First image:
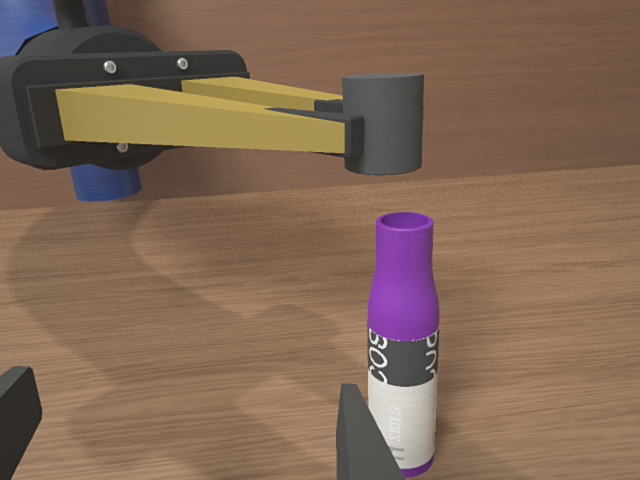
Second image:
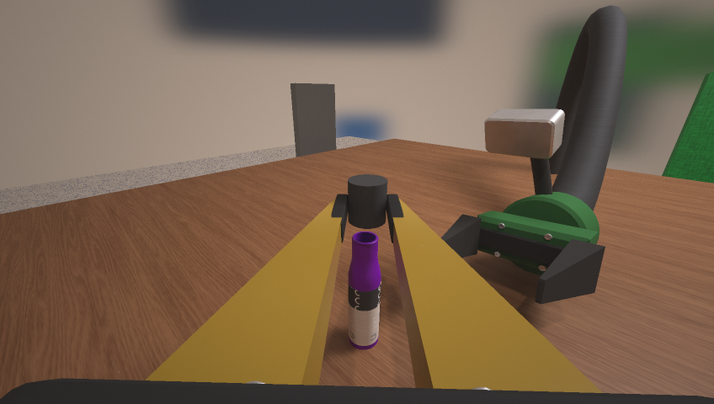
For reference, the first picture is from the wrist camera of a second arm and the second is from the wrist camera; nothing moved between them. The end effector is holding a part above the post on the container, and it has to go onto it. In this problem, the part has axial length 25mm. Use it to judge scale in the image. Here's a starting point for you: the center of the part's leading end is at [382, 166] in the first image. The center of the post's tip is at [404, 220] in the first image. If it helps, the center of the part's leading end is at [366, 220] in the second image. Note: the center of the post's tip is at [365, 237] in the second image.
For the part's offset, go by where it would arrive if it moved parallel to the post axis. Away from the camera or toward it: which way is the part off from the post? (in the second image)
toward

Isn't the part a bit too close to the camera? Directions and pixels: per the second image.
Yes

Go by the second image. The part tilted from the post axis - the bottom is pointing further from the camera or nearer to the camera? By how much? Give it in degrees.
0°

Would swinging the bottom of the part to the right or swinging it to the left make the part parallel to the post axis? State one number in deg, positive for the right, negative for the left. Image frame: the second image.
0
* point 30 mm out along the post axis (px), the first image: [405, 117]
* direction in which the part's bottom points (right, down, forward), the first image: [0.04, 0.94, 0.35]
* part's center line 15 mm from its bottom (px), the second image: [367, 197]
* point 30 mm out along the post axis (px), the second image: [365, 193]
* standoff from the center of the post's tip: 15.5 mm
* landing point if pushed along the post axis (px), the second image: [366, 242]
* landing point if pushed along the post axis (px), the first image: [382, 216]
